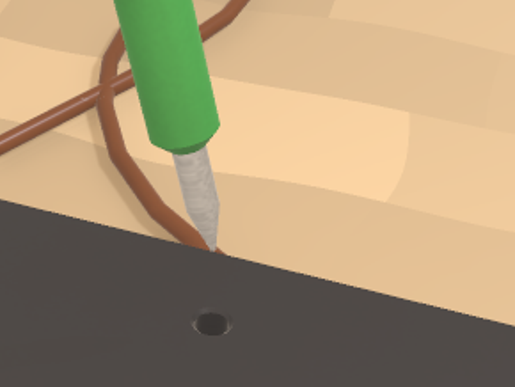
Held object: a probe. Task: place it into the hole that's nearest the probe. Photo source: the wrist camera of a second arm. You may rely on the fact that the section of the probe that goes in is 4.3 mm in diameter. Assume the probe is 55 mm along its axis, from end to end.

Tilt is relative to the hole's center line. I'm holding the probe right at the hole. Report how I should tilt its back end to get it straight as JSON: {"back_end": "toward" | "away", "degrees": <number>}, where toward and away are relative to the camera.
{"back_end": "toward", "degrees": 6}
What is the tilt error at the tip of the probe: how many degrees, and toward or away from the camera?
6° toward the camera
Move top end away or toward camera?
toward
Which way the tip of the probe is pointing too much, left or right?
It points too much to the right.
